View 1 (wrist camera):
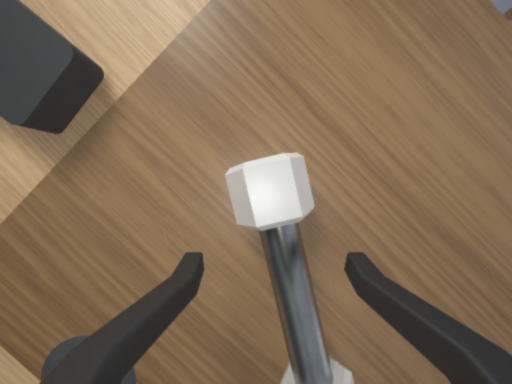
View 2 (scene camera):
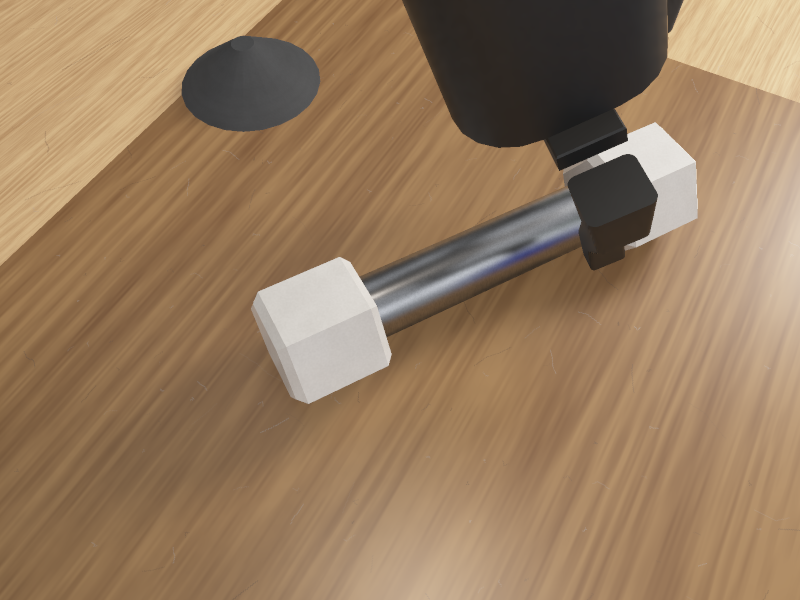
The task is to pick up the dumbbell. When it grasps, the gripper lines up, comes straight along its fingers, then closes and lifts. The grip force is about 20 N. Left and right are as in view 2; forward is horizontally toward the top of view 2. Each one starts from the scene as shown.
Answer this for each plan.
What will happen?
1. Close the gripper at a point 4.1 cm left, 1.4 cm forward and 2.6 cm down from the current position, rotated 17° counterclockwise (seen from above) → A finger hits the dumbbell on the way in.
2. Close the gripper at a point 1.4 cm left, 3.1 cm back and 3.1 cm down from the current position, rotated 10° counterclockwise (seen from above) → It's held firmly, and lifts cleanly.
